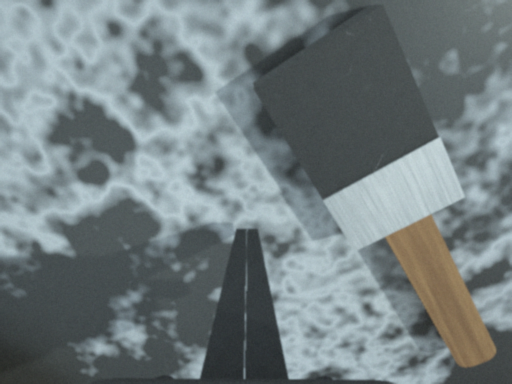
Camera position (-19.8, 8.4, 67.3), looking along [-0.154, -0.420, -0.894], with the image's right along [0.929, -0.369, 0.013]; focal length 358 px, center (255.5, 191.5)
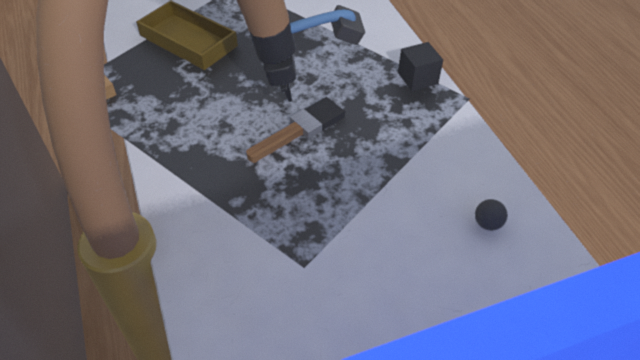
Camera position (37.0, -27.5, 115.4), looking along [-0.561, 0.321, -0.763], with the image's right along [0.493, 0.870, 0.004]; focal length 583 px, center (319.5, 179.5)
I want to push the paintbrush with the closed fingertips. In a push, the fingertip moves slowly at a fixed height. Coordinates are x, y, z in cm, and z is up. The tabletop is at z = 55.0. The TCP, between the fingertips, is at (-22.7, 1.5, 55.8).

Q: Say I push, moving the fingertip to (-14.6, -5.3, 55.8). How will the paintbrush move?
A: It slides, and turns counterclockwise by about 15° (seen from above).

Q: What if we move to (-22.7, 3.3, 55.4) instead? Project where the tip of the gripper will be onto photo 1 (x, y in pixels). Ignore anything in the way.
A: (230, 188)

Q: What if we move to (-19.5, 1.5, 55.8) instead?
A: (327, 205)
